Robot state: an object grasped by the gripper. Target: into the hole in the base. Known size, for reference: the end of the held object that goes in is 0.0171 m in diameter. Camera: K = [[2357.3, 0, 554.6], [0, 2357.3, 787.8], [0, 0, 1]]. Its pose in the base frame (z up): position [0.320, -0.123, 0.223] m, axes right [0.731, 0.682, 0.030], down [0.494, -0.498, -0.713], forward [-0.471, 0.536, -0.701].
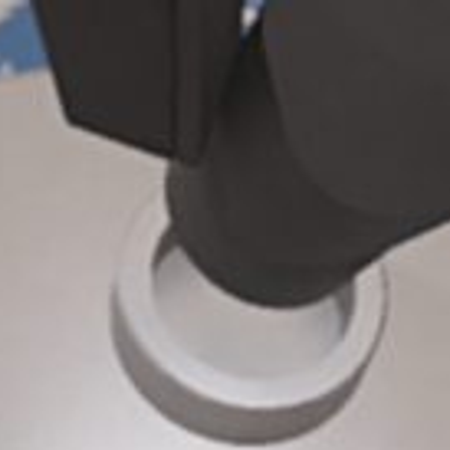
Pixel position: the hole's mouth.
[254, 283]

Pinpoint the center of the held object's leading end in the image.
[265, 207]

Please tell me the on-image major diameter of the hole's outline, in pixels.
210 px

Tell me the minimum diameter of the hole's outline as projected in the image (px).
188 px

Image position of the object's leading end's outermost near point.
[235, 298]

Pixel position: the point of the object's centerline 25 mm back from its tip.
[388, 93]

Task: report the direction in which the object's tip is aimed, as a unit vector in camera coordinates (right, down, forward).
[-0.45, 0.10, 0.89]

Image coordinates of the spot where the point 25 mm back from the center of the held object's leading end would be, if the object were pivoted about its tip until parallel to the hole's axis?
[314, 45]

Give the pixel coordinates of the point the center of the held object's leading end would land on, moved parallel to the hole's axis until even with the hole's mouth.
[245, 272]

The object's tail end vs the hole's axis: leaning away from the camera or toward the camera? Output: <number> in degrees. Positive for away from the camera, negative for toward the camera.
-2.5

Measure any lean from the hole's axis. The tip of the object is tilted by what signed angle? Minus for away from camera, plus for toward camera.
-2.5°

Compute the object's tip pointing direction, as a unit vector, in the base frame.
[-0.70, 0.12, -0.70]

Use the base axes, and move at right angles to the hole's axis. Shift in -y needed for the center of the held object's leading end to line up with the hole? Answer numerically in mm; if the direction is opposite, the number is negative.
-0.1

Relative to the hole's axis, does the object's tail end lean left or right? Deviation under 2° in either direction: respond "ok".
right

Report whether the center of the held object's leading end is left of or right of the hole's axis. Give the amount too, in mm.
left, 1.0 mm

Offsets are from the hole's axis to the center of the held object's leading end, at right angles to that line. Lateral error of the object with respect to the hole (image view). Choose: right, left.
Left

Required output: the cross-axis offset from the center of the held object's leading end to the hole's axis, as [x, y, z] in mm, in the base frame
[1.0, 0.1, -0.6]

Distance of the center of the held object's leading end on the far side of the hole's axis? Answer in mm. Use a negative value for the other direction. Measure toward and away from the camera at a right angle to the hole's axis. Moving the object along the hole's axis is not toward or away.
0.6
